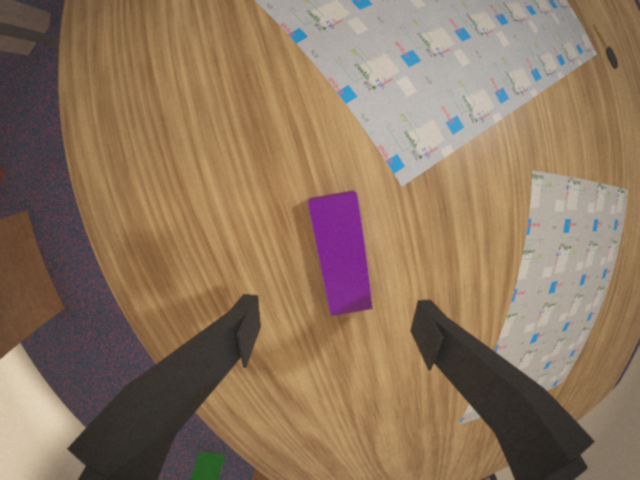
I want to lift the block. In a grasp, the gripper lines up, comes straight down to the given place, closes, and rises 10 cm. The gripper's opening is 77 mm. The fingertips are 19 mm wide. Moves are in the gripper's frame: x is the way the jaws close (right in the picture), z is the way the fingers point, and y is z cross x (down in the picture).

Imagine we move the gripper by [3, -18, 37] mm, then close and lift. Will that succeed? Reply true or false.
true

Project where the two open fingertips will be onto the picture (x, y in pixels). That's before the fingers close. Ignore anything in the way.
[276, 252] and [403, 257]

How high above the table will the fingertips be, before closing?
10 mm

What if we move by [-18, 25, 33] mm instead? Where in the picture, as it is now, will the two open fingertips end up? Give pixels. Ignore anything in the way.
[248, 313] and [365, 319]

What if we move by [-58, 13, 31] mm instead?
[189, 293] and [302, 303]

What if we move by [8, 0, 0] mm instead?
[276, 312] and [427, 315]

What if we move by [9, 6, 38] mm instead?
[288, 288] and [407, 291]

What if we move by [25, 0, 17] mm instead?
[311, 297] and [442, 298]

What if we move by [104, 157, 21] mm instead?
[392, 433] and [461, 421]

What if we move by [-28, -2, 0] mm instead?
[207, 302] and [360, 312]
